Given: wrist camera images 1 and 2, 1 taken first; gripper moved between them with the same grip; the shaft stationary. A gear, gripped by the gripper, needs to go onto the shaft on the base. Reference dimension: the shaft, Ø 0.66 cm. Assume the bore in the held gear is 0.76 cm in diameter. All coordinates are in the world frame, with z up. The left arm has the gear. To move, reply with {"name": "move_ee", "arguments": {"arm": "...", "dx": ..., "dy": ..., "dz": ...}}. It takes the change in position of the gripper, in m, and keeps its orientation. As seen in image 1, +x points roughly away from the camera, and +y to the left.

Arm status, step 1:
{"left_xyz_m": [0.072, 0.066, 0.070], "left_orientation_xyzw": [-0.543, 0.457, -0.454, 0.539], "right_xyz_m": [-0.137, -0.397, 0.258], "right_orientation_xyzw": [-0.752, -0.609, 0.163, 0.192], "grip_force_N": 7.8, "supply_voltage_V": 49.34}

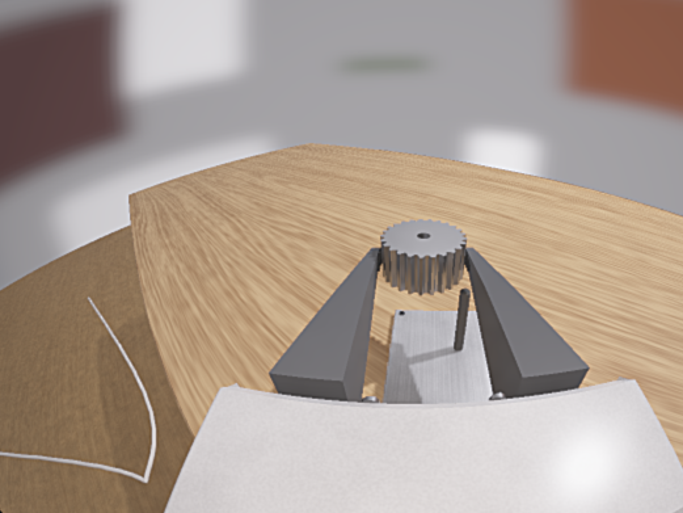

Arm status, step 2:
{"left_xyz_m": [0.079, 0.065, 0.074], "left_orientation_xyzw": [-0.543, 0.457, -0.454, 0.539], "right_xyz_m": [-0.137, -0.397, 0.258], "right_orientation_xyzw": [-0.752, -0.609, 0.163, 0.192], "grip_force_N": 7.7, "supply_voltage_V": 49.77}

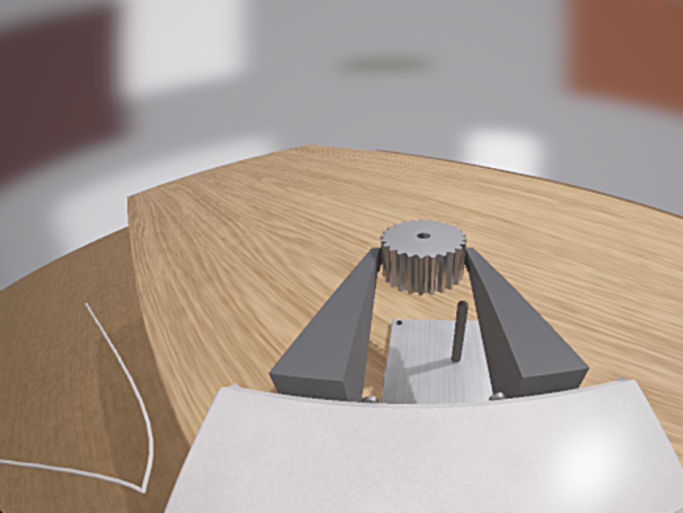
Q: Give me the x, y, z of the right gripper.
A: [-0.137, -0.397, 0.258]

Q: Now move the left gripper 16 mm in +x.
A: {"name": "move_ee", "arguments": {"arm": "left", "dx": 0.016, "dy": 0.000, "dz": 0.000}}
